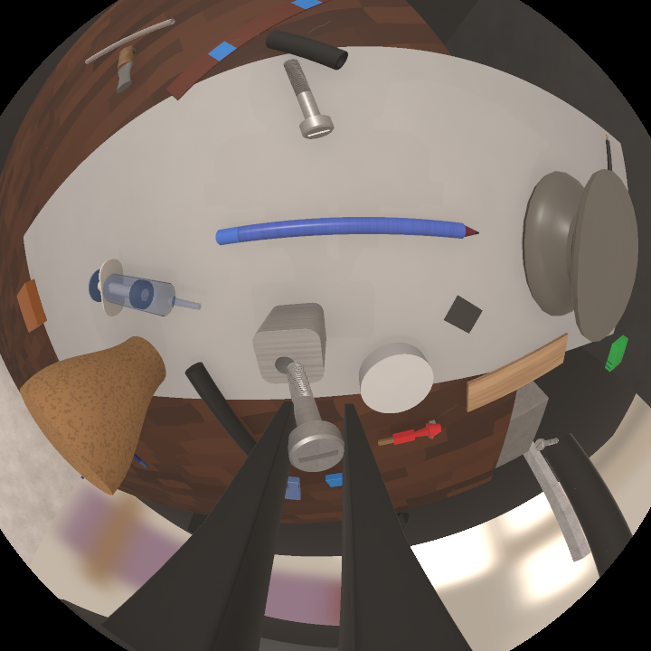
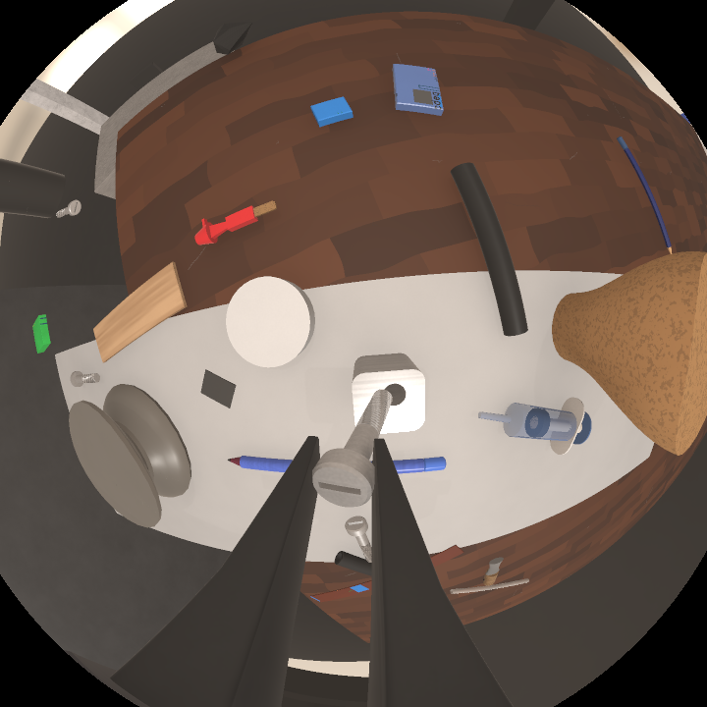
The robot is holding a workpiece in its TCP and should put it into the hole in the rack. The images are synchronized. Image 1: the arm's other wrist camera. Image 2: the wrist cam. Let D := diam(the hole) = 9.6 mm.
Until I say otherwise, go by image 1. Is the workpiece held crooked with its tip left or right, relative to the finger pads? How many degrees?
left, 15°

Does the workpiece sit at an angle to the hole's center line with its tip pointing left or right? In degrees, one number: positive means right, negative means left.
-13

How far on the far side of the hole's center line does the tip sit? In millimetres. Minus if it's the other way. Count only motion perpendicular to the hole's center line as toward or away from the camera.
-1.6

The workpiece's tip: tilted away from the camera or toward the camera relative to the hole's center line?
away

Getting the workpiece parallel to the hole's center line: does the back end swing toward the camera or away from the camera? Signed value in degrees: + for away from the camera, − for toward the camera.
11
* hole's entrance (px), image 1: (285, 365)
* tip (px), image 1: (295, 369)
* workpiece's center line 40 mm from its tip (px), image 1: (312, 433)
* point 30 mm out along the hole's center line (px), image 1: (270, 413)
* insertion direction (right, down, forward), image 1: [0.06, -0.40, 0.92]
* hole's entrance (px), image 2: (394, 394)
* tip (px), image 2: (382, 397)
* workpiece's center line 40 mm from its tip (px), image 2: (351, 464)
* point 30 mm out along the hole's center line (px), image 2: (406, 429)
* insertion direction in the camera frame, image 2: [0.06, -0.18, 0.98]
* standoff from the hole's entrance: 3.1 mm
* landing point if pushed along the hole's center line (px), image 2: (382, 395)
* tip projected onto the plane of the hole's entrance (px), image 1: (296, 365)
